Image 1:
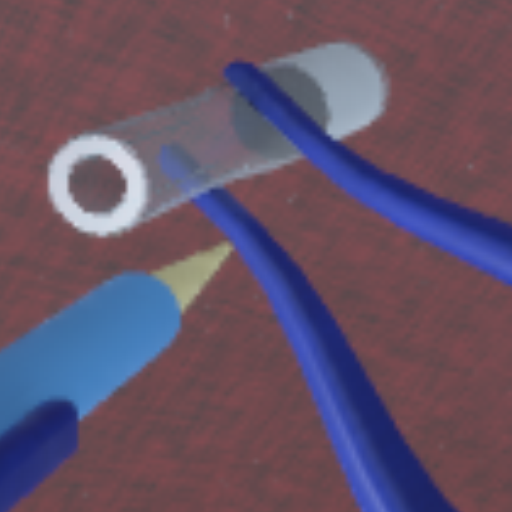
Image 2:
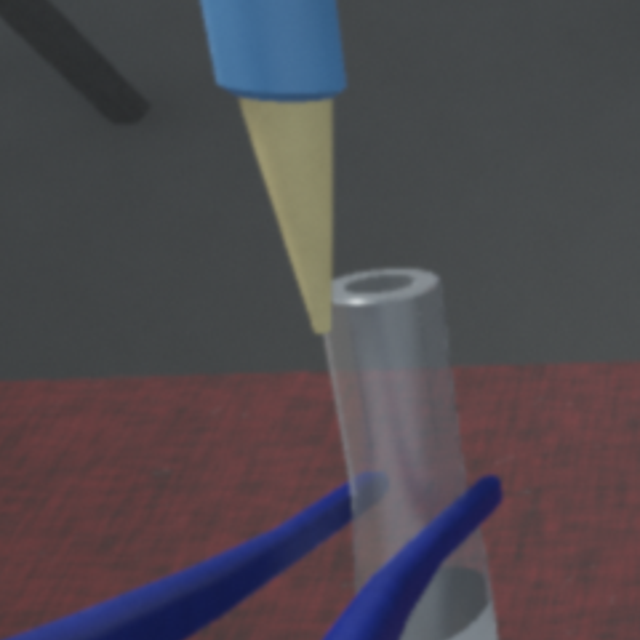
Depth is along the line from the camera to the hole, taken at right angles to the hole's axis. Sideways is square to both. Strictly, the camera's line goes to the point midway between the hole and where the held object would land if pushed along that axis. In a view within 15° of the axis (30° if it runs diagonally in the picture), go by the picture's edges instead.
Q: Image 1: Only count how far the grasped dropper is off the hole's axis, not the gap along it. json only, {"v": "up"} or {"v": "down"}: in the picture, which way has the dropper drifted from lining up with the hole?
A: {"v": "down"}
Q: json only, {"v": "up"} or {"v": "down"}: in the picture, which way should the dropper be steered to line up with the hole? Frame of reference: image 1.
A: {"v": "up"}
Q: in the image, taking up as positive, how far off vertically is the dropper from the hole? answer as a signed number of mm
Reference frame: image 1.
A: -14.9 mm
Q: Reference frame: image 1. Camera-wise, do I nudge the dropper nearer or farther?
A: farther
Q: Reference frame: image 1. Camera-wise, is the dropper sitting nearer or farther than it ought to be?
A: nearer
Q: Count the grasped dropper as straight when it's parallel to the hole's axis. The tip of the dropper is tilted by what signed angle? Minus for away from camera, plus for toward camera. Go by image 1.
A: -6°
